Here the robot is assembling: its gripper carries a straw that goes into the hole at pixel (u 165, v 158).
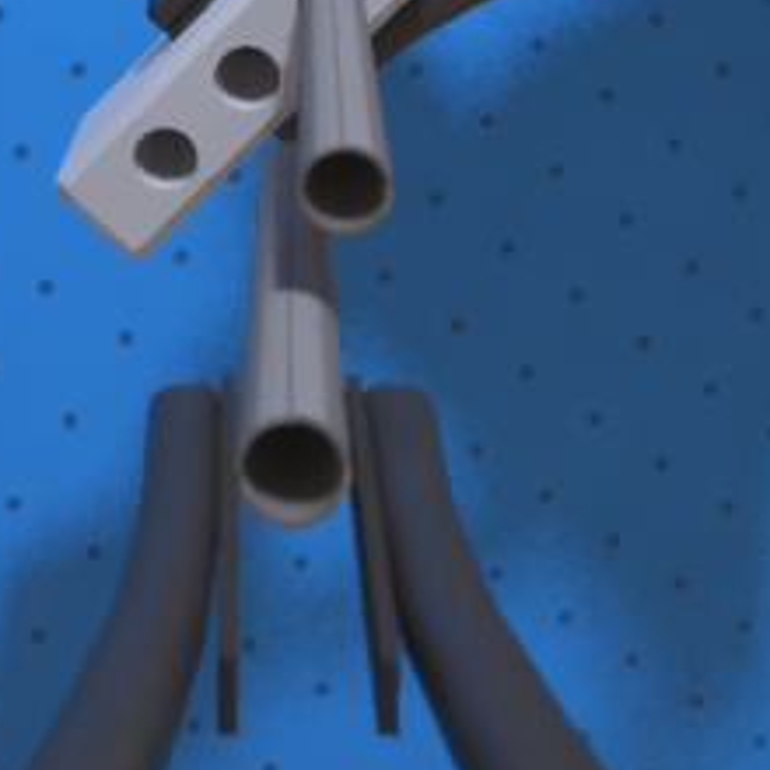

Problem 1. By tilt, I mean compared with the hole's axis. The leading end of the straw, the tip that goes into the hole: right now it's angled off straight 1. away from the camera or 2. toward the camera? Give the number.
1
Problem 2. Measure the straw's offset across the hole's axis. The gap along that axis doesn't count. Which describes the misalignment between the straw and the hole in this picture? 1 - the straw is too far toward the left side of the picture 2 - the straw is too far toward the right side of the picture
2
